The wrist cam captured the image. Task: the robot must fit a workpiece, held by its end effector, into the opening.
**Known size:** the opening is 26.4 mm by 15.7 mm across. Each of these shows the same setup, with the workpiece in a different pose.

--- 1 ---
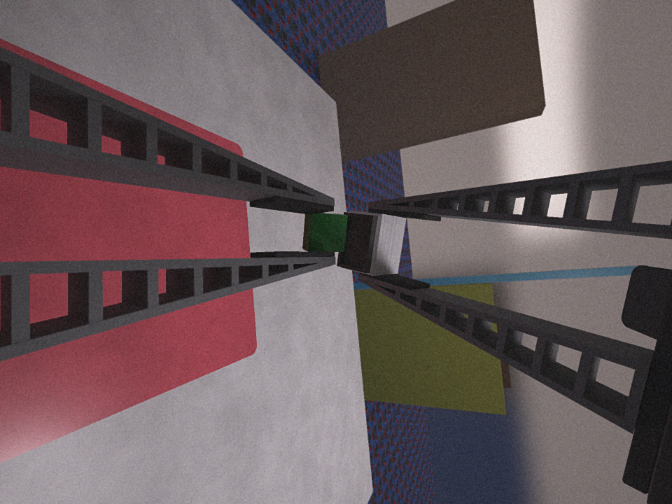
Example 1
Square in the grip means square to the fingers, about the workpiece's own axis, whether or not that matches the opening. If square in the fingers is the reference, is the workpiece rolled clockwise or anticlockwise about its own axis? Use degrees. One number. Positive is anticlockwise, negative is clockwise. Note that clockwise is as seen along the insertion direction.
-12
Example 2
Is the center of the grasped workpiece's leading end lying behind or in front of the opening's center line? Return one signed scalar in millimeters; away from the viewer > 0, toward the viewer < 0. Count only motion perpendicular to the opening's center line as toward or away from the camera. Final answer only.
+0.9
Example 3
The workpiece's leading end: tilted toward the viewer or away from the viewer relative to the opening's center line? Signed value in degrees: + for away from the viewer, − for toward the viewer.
-17
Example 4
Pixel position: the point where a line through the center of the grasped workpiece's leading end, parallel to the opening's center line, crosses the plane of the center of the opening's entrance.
[353, 233]

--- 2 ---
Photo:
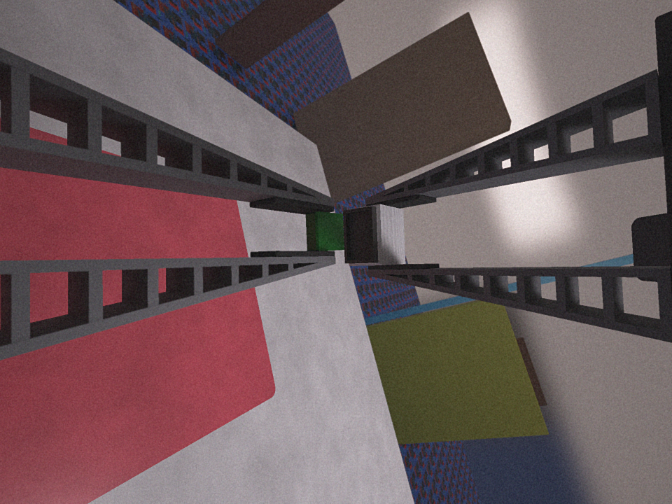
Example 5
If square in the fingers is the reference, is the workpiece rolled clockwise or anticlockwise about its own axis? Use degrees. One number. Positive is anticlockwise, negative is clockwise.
0
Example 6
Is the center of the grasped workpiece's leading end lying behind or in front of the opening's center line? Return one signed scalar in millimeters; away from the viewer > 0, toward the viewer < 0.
+3.2
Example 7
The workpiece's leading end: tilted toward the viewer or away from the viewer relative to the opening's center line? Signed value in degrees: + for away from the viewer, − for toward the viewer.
0
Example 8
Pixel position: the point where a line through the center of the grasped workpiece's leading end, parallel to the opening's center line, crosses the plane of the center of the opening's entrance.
[353, 233]

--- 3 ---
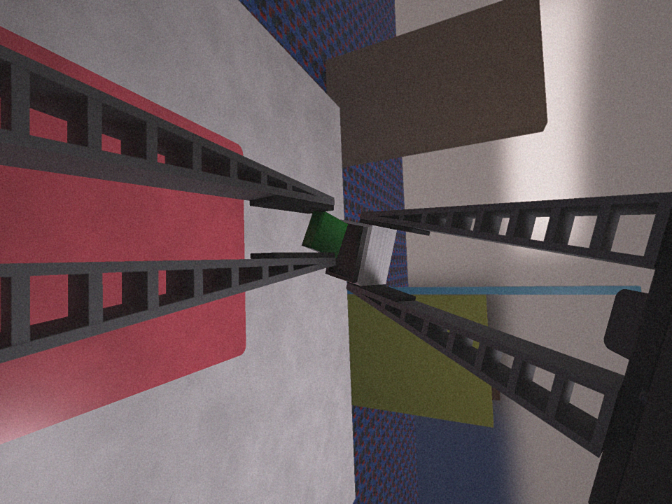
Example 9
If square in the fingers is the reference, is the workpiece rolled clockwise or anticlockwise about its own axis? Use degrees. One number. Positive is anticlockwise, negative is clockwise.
-14
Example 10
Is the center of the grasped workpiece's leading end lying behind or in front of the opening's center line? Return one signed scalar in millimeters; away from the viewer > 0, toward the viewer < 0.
-0.5
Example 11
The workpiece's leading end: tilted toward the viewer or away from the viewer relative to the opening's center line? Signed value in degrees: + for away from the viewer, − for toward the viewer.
+1
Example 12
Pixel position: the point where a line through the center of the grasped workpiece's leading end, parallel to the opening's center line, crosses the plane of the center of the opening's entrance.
[345, 241]

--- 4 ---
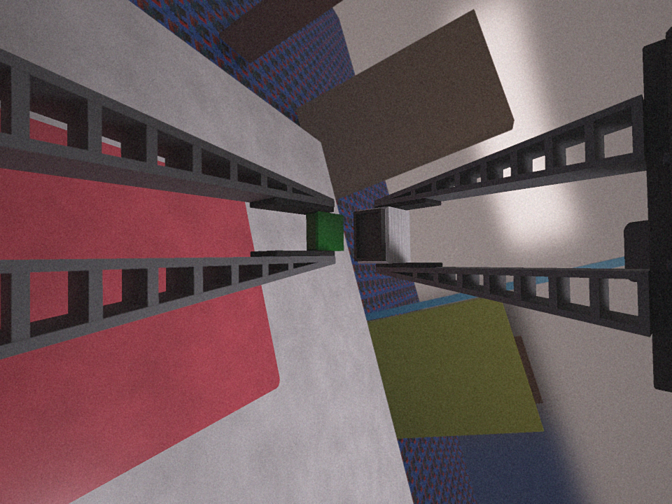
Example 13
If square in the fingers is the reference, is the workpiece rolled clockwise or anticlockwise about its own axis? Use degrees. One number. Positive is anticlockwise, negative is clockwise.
0
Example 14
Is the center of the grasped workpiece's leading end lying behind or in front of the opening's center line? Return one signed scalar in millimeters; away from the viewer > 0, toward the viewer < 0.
0.0
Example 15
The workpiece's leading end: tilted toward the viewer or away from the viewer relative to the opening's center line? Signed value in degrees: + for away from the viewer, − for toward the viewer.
0
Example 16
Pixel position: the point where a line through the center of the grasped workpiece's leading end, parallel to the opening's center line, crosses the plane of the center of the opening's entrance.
[367, 235]

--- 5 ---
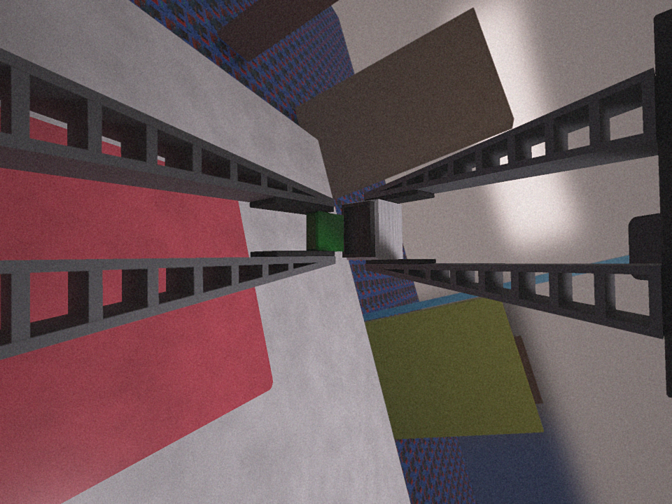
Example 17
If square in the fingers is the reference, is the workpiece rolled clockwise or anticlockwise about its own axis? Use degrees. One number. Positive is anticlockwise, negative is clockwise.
0
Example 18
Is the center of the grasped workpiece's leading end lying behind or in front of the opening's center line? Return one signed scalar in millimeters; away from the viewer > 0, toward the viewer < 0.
+1.2
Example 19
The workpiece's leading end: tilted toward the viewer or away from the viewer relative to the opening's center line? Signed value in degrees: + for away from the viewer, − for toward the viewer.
0
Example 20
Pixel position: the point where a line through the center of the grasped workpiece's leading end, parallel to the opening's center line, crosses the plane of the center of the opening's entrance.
[353, 235]
